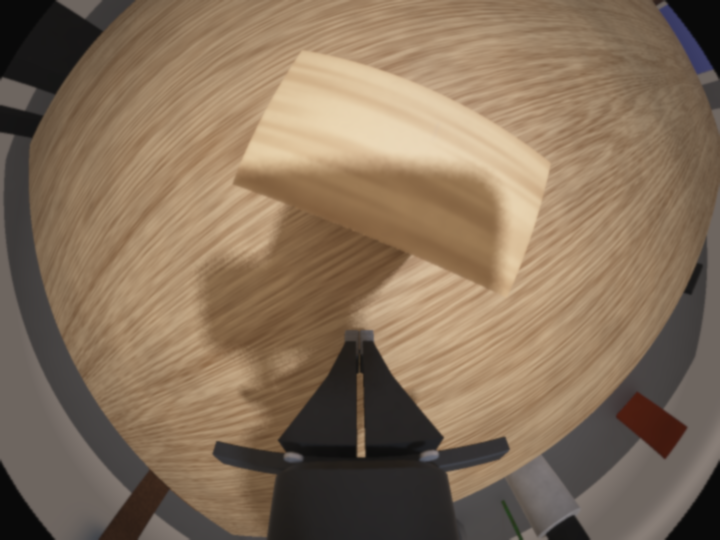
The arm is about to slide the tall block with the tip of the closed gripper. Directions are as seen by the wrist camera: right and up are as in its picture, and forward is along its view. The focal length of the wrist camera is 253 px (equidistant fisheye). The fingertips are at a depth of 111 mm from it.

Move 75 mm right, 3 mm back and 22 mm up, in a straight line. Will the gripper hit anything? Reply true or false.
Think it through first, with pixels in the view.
Path of the gripper's tip: (359, 339) to (511, 289)
Height above the table: 10 mm to 10 mm
Nothing is in the way.
Answer: false

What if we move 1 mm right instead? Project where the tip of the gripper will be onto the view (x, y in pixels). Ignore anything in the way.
(362, 339)

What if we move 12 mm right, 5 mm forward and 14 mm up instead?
(385, 307)
